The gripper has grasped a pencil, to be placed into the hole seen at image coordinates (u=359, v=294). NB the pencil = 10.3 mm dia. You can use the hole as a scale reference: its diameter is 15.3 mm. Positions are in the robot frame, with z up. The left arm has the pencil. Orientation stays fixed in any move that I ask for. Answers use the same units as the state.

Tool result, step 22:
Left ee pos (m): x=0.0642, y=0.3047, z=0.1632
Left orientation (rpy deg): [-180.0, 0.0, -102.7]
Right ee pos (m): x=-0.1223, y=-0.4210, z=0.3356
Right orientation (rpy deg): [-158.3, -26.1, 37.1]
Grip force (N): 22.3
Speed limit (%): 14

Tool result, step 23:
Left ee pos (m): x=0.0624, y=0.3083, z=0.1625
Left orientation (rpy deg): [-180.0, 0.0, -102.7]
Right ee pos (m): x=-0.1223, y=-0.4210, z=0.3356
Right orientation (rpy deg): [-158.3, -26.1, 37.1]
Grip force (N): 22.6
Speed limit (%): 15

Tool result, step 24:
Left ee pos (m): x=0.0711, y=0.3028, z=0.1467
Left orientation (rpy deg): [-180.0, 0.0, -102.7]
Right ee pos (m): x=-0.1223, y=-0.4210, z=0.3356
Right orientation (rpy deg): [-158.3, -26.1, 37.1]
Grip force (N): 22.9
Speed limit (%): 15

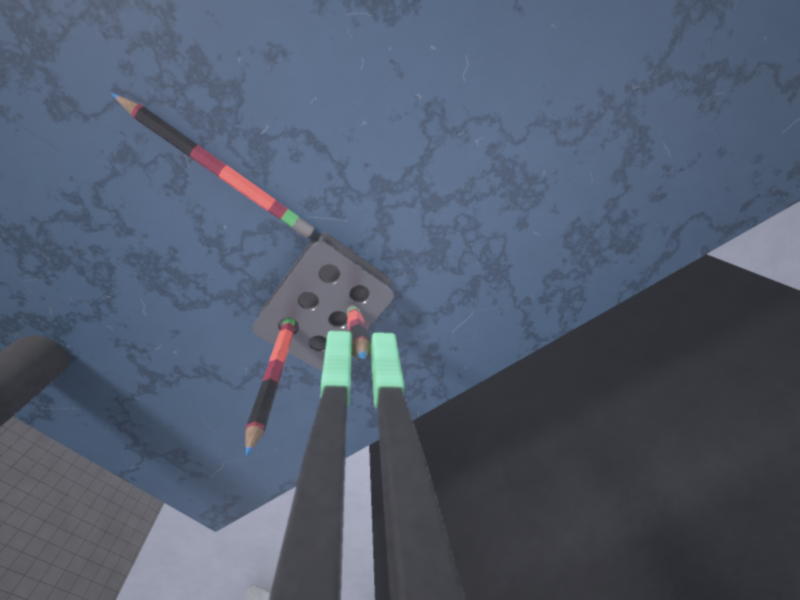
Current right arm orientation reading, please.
[-158.3, -26.1, 37.1]

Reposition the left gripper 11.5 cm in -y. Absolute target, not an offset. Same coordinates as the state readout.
x=0.0711, y=0.1878, z=0.1467
